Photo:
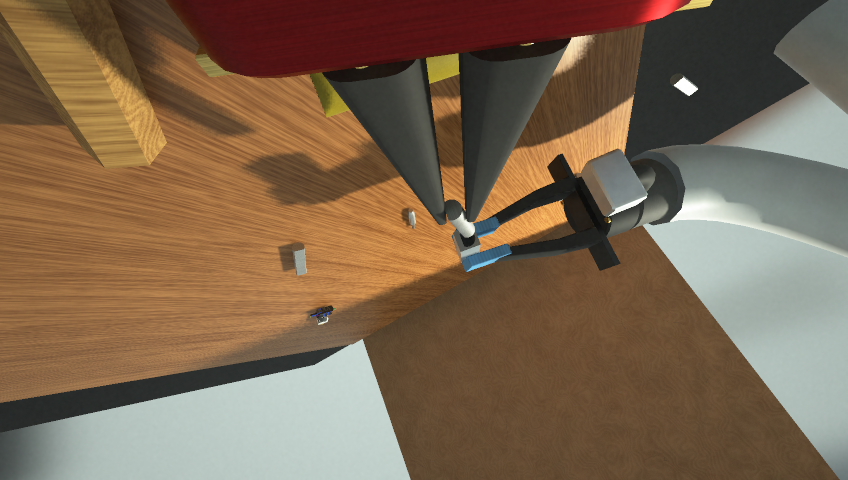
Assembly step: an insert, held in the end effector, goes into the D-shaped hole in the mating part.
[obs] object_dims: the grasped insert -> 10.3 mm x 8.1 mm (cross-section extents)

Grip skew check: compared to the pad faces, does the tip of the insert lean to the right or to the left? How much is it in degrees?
8 degrees right
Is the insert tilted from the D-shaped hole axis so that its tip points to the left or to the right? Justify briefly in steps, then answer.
Tip at (466, 229)
50 mm back along its center line: (452, 211)
If it were straight, that would be at (467, 203)
The difference has a component of 15.0 px to the left
At about 2.09 px/mm, that's 15.0 / 2.09 = 7.2 mm
Its back end leans asin(7.2 / 50) = 8° that way, so its tip points to the right
Final answer: Right
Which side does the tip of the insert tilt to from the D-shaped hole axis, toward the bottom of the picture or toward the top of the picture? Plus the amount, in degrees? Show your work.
Tip at (466, 229)
50 mm back along its center line: (452, 211)
If it were straight, that would be at (467, 203)
The difference has a component of 6.7 px toward the bottom of the picture
At about 1.98 px/mm, that's 6.7 / 1.98 = 3.4 mm
Its back end leans asin(3.4 / 50) = 4° that way, so its tip points toward the top of the picture
Final answer: 4 degrees up
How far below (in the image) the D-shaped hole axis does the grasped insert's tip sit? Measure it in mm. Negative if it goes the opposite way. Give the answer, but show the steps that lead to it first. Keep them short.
Tip at (466, 229), D-shaped hole at (466, 238)
Gap along the axis ≈ 23.2 mm
Pushed straight in, it lands at (466, 237)
Its miss has a component of 0.7 px toward the top of the picture
Scale that way ≈ 1.42 px/mm
Offset = 0.7 / 1.42 = 0.5 mm
Final answer: -0.5
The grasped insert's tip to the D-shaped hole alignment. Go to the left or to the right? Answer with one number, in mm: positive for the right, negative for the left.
+0.2
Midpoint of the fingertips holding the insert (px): (456, 215)
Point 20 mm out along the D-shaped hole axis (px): (466, 231)
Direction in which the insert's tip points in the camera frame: [0.26, 0.16, 0.95]
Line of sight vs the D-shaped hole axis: 13 degrees
